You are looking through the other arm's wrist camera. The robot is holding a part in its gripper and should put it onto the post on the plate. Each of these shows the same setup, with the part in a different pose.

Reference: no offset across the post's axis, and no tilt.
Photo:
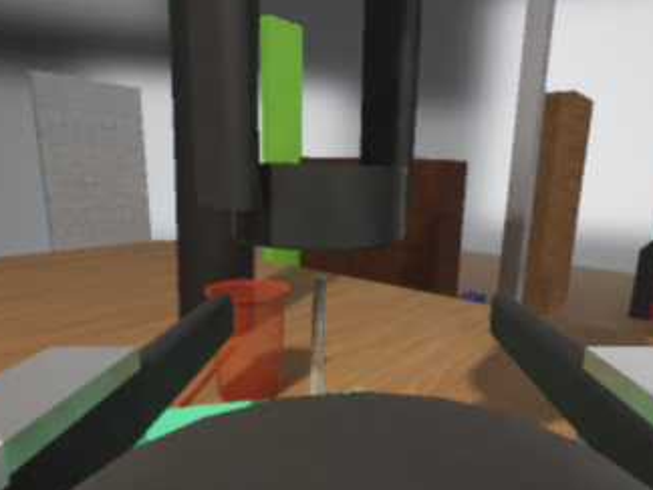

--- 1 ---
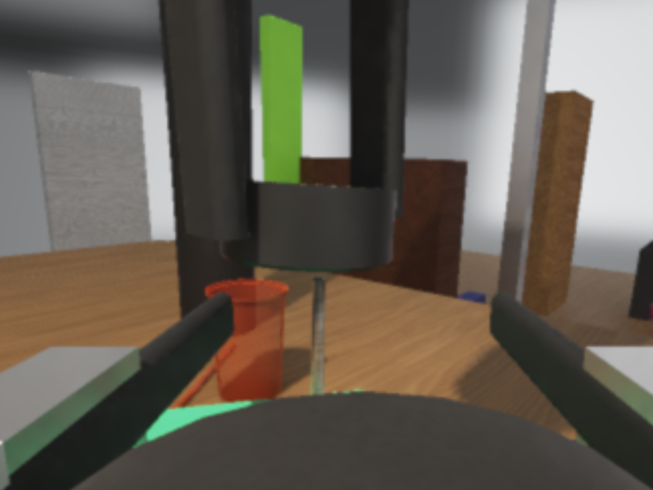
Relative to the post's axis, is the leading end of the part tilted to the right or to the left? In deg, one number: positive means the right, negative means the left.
-2

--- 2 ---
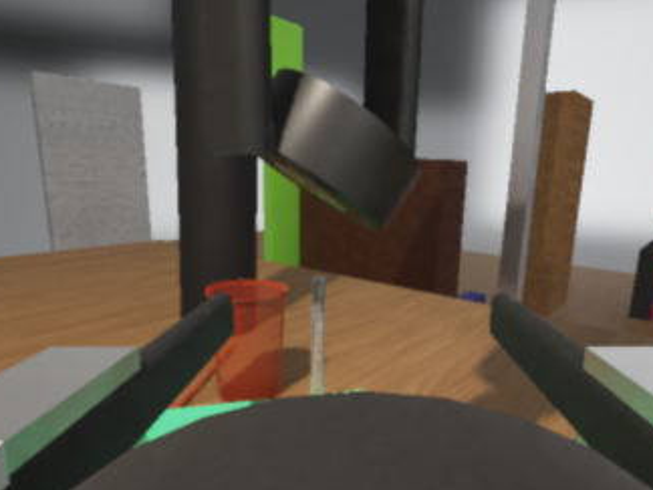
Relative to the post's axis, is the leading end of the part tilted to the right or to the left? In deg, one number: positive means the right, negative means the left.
-32
